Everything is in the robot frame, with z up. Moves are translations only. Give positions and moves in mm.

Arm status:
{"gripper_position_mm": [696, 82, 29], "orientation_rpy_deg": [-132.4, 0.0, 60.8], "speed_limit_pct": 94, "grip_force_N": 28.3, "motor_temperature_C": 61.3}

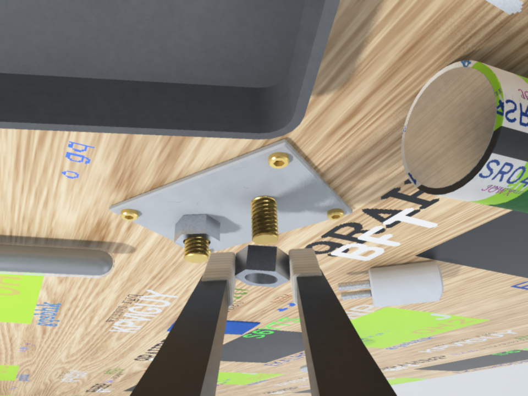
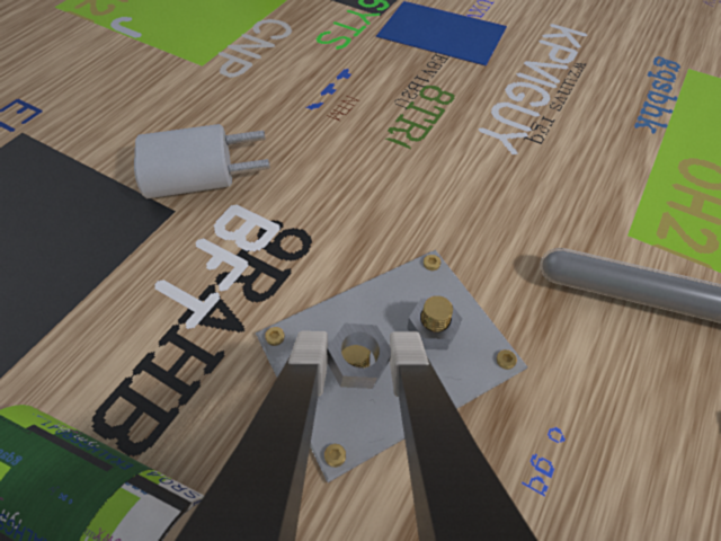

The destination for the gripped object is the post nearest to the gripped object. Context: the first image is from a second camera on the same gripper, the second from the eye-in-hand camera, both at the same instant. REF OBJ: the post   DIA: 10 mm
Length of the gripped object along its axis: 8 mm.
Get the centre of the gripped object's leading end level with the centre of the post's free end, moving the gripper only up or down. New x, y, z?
[696, 82, 20]
